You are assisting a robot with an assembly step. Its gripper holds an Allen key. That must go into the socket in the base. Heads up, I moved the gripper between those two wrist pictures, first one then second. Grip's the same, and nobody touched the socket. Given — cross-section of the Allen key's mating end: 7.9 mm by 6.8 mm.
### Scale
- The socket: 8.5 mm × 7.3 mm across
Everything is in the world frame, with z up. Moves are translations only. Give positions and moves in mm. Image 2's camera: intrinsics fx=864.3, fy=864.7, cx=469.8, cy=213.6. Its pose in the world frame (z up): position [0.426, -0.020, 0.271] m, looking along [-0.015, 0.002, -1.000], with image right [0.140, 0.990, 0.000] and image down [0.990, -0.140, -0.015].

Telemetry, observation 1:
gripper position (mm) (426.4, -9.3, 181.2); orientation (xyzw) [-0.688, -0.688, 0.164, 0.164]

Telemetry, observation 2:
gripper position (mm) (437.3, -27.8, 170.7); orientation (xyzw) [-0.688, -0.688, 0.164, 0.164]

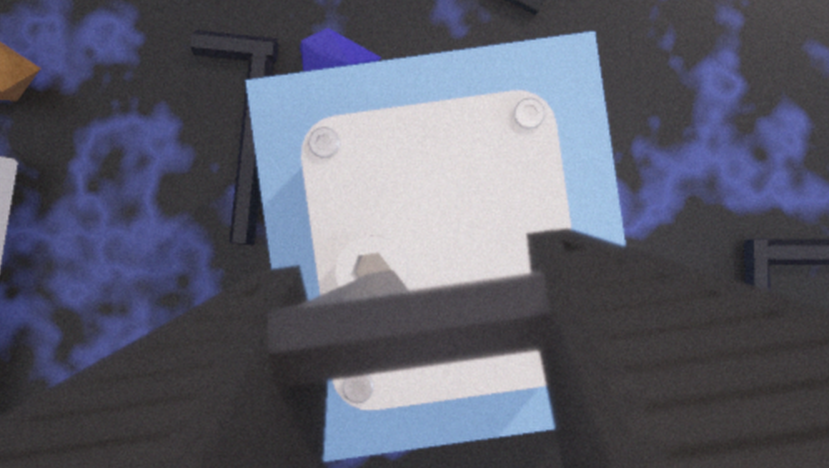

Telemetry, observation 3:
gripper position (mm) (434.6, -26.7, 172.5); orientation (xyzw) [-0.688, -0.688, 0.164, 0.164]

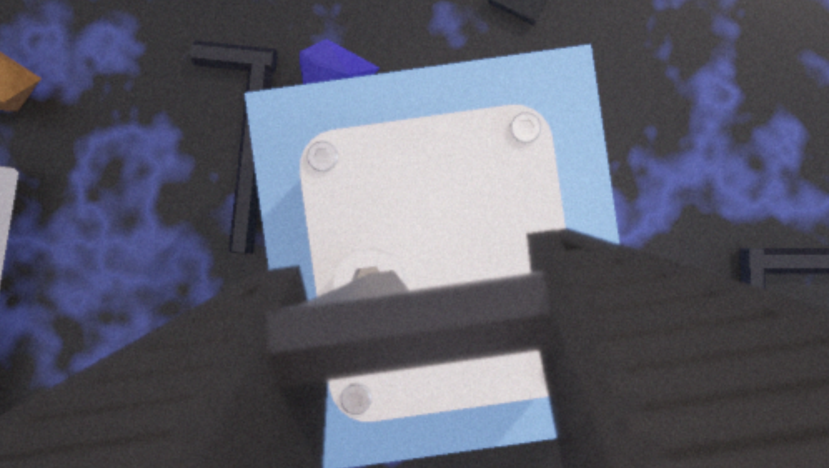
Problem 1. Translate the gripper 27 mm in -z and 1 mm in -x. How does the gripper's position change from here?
(-1.0, 0.0, -27.0)
